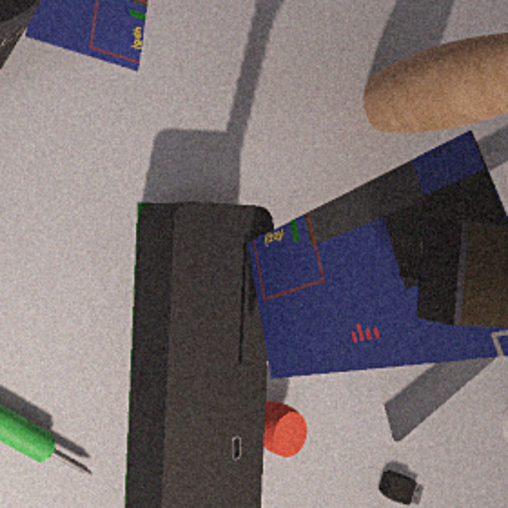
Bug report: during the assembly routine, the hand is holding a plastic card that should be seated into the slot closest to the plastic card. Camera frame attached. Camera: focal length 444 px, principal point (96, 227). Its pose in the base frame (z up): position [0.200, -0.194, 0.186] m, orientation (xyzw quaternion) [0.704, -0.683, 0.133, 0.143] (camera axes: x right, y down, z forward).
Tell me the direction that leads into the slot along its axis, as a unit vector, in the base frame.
[0.00, -0.08, -1.00]

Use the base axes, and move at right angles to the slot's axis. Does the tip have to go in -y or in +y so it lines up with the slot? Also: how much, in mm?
0 mm

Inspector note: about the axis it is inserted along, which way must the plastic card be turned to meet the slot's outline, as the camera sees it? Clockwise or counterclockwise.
counterclockwise

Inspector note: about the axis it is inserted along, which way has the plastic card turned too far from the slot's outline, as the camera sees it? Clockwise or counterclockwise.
clockwise

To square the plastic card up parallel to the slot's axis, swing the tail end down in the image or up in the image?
down
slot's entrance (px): (242, 298)
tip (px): (259, 307)
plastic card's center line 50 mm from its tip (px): (372, 272)
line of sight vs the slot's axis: 37.4°
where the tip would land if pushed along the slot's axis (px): (242, 302)
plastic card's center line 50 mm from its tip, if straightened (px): (373, 339)
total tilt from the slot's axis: 22.7°
